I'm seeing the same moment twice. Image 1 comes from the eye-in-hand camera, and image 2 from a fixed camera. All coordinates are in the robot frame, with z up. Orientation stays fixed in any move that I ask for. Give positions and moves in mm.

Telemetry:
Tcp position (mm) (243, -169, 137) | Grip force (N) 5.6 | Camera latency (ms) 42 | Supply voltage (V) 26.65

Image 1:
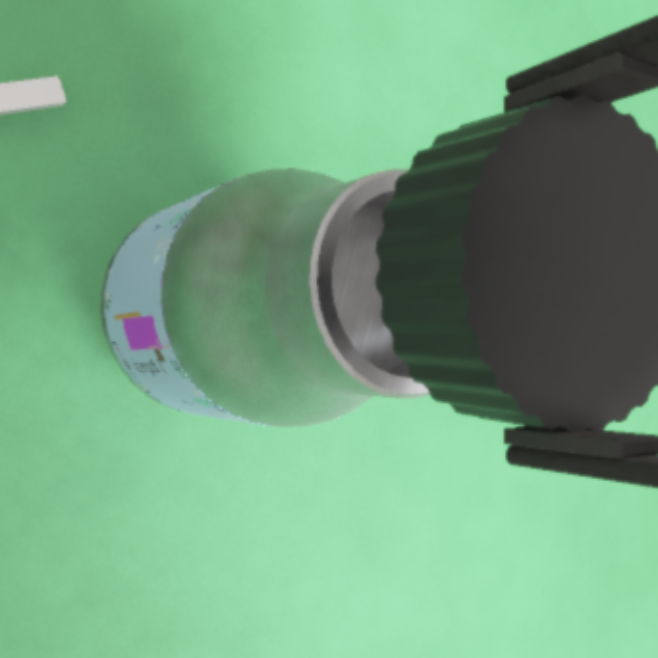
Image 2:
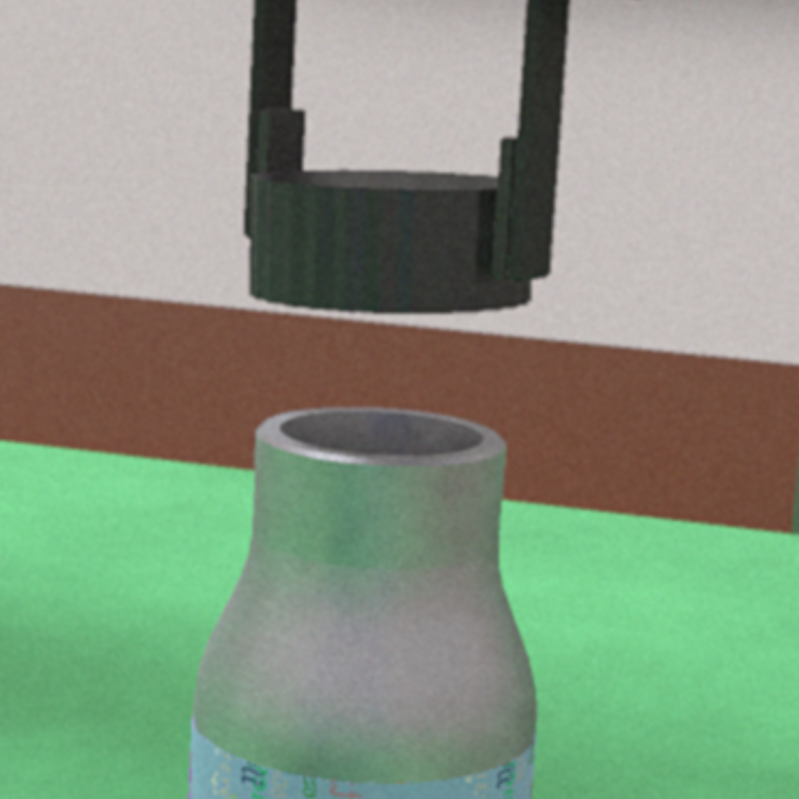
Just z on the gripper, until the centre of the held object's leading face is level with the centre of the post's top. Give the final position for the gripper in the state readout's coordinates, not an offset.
(243, -169, 115)

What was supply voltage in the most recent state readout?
26.65 V

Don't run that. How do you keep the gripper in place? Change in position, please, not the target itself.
(0, 0, 0)
